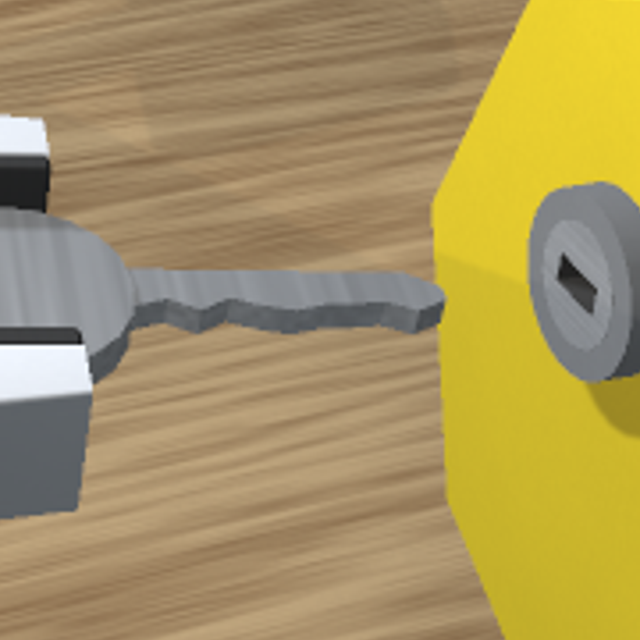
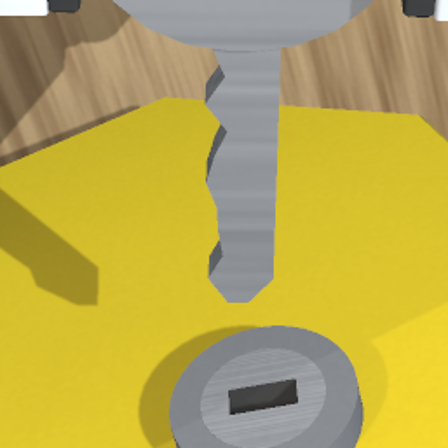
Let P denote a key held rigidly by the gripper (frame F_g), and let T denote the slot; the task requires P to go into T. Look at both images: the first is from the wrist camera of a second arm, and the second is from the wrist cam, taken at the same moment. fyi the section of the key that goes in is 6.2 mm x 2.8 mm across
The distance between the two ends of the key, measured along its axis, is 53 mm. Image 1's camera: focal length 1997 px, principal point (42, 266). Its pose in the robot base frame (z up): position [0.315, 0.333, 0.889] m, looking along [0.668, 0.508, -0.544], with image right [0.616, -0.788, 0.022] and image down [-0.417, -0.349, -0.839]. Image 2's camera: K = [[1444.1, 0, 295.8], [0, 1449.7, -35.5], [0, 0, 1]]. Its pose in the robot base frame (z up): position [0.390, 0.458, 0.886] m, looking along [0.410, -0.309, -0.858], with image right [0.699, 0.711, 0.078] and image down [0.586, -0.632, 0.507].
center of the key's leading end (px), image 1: (440, 305)
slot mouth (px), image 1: (577, 284)
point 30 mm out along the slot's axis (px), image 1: (277, 331)
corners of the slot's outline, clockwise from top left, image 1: (562, 251), (598, 289), (592, 318), (556, 279)
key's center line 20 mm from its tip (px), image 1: (226, 302)
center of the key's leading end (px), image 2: (238, 291)
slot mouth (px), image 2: (263, 396)
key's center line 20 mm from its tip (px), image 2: (240, 121)
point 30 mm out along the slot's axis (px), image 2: (202, 152)
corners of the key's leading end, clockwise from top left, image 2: (228, 279), (248, 279), (248, 302), (227, 302)
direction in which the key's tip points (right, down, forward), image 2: [-0.03, 0.83, 0.56]
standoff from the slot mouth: 13.9 mm
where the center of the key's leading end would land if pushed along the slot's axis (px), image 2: (264, 396)
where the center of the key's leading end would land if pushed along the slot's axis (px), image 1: (576, 283)
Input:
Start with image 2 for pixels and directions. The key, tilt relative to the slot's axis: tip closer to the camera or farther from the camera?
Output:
farther
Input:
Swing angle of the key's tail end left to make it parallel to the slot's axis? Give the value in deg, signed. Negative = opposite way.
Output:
10.2
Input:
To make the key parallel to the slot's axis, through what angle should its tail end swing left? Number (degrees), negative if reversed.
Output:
10.2
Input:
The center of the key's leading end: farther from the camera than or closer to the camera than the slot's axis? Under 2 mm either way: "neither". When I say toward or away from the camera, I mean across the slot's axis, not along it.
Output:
neither
